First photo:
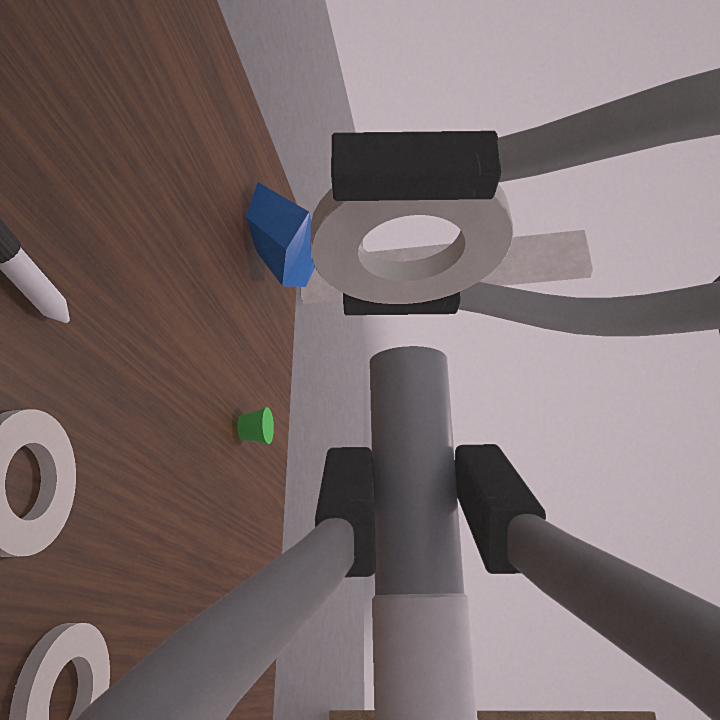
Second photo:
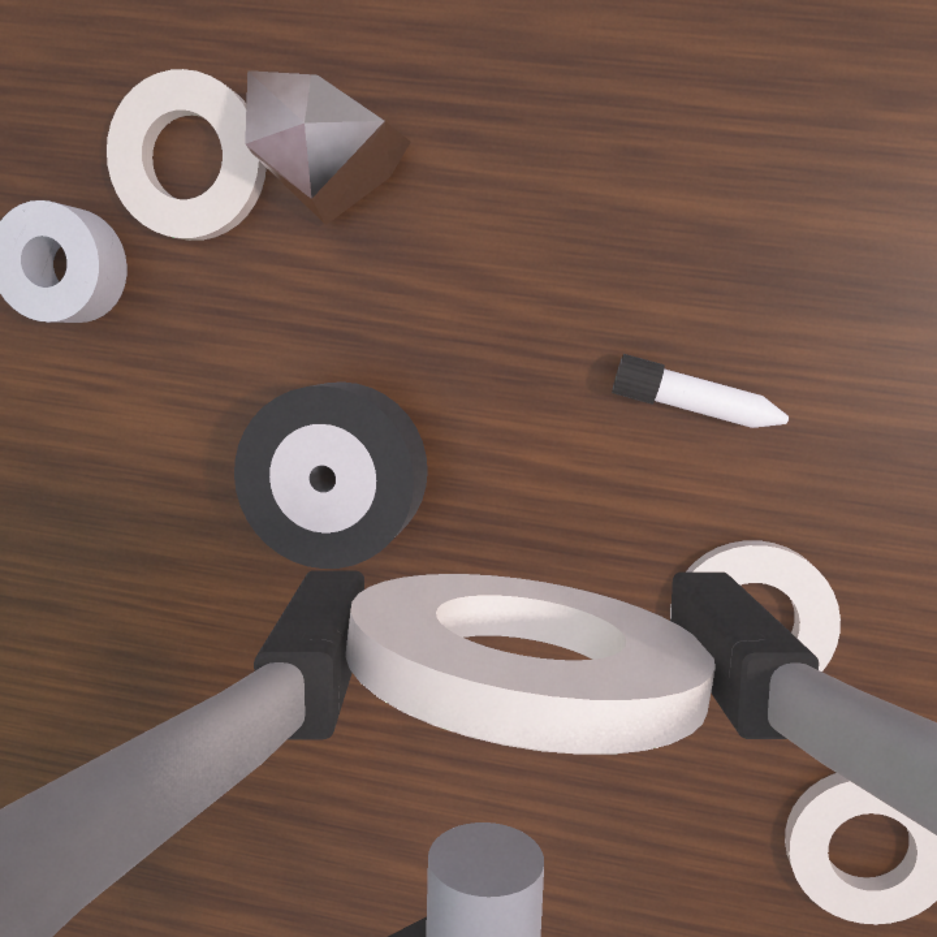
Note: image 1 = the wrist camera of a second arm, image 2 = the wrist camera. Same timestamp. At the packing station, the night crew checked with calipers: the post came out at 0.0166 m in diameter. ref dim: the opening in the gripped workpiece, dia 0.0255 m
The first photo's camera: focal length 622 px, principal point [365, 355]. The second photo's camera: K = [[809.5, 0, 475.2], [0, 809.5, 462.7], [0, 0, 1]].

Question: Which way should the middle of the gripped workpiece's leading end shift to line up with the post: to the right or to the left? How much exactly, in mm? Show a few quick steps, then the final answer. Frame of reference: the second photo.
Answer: Leading end at [524, 668], post at [486, 857]
Gap along the axis ≈ 29.6 mm
Pushed straight on, it lands at [515, 868]
Its miss has a component of 29.7 px to the right
Scale that way ≈ 7.08 px/mm
Offset = 29.7 / 7.08 = 4.2 mm
Final answer: Left, 4.2 mm
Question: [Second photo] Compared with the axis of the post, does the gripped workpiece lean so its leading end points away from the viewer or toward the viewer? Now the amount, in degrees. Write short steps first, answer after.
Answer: Leading end at [524, 668]
10 mm back along its center line: [534, 596]
If it were straight, that would be at [527, 597]
The difference has a component of 1.2 px away from the viewer
At about 2.41 px/mm, that's 1.2 / 2.41 = 0.5 mm
Its back end leans asin(0.5 / 10) = 3° that way, so its leading end points toward the viewer
Final answer: Toward, 3°
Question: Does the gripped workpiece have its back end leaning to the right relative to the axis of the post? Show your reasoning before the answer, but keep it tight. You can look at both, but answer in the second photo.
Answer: Leading end at [524, 668]
10 mm back along its center line: [534, 596]
If it were straight, that would be at [527, 597]
The difference has a component of 7.5 px to the right
At about 7.56 px/mm, that's 7.5 / 7.56 = 1.0 mm
Its back end leans asin(1.0 / 10) = 6° that way, so its leading end points to the left
Final answer: Yes
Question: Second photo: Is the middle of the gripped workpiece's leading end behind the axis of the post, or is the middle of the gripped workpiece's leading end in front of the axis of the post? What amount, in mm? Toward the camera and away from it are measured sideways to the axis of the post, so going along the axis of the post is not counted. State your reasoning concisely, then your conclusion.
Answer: The second photo: leading end at [524, 668], post at [486, 857]
The first photo: leading end at [411, 250], post at [408, 360]
Let g be the gap along the axis, d the offset away from the second photo's camera, and s the offset to the right in the second photo
s ≈ 4.2 mm
In the second photo it looks 23.0 mm out along the axis: 0.82 g + 0.57 d - 0.01 s = 23.0
In the first photo it looks 2.1 mm across the axis (right is positive): -1.0 d = 2.1
Solving: g = 29.6 mm, d = -2.1 mm
Final answer: In front, 2.1 mm
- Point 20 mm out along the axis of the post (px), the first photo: [404, 278]
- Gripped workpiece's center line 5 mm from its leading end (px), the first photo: [409, 233]
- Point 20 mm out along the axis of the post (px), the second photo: [491, 726]
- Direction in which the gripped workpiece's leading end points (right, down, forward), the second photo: [-0.13, 0.98, 0.11]
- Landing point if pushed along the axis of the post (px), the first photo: [418, 367]
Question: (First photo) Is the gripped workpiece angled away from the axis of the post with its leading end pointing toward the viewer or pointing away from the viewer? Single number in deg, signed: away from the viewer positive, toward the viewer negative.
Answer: -6
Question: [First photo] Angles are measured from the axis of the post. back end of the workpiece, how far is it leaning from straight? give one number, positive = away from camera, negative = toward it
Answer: +6°
